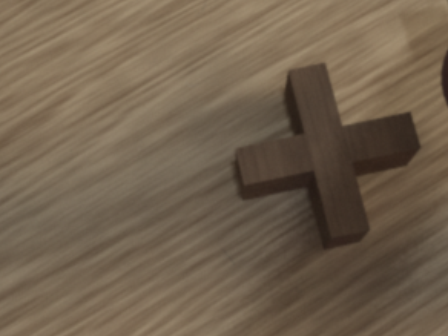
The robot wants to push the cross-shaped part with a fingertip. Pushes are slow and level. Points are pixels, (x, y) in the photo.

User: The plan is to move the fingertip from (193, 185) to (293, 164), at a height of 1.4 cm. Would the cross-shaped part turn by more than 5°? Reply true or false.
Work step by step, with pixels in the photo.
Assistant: In the photo, it goes mostly right.
The center of mass is at (324, 157).
The push's line passes through the center of mass.
Pushing right, through the center of mass, slides it with almost no turn.
Answer: false
